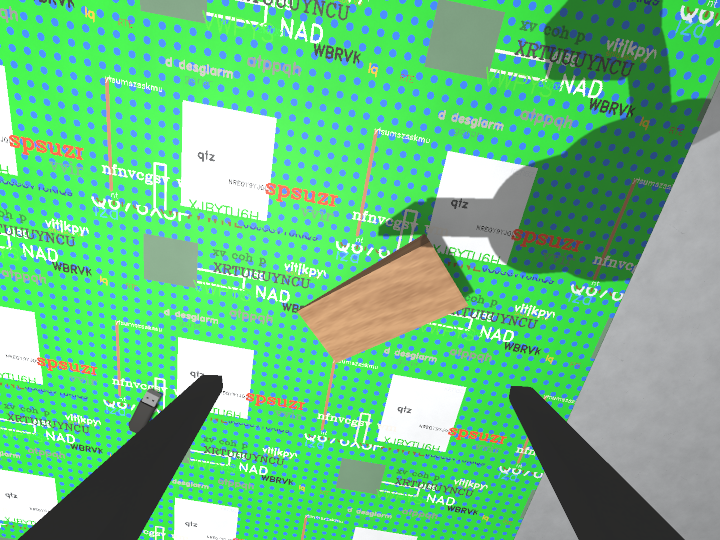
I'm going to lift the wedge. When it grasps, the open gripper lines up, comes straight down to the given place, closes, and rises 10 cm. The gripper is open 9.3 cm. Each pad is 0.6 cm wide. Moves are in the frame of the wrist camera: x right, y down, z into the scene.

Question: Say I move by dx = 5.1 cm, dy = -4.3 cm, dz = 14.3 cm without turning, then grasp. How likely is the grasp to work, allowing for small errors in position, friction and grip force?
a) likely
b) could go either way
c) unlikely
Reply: c
